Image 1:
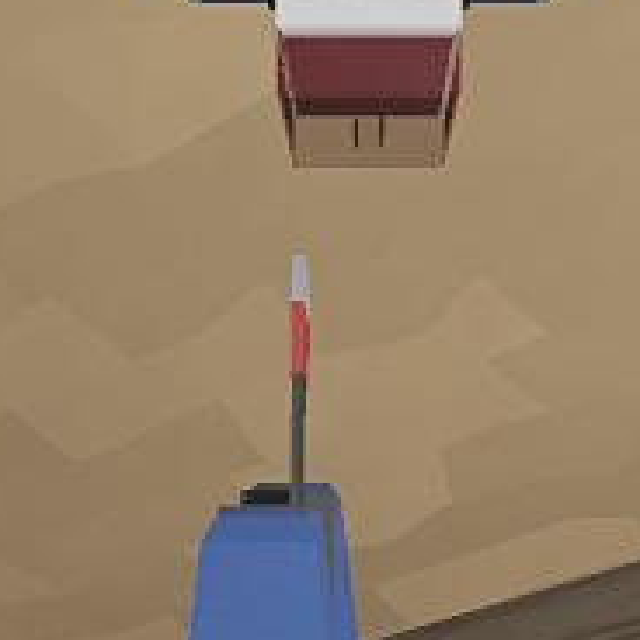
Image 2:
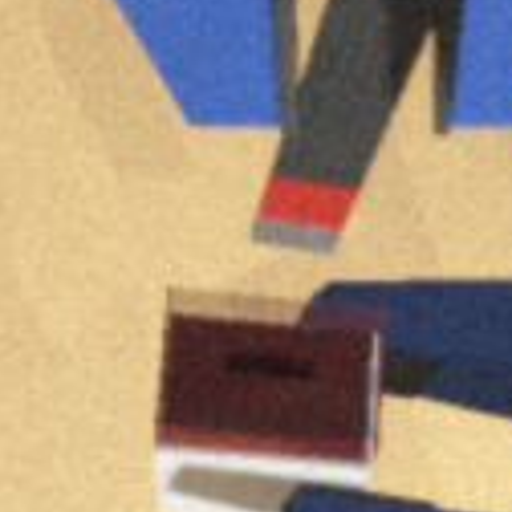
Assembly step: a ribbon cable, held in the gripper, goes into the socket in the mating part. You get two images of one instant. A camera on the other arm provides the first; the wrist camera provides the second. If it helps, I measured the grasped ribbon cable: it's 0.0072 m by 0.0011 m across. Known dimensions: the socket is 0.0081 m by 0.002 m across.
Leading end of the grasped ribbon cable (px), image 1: (301, 268)
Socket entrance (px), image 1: (368, 136)
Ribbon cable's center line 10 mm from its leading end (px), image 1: (299, 382)
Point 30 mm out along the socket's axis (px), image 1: (368, 483)
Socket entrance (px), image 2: (272, 365)
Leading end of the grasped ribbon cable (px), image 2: (291, 243)
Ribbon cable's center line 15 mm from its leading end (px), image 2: (331, 140)
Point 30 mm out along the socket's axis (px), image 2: (297, 179)
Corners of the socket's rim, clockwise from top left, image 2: (229, 351), (317, 359), (315, 379), (228, 370)
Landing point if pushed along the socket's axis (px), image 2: (282, 309)
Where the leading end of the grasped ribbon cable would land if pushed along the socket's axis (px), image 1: (302, 134)

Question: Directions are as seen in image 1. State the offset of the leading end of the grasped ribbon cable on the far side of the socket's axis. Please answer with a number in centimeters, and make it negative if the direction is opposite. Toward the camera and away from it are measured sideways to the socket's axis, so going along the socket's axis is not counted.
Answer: -0.04

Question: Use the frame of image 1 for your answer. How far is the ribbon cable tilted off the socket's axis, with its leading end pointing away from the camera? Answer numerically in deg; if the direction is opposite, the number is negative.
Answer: 7

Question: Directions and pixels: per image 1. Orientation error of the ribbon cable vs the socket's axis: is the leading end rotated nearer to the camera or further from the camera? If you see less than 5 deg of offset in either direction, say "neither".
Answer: Further
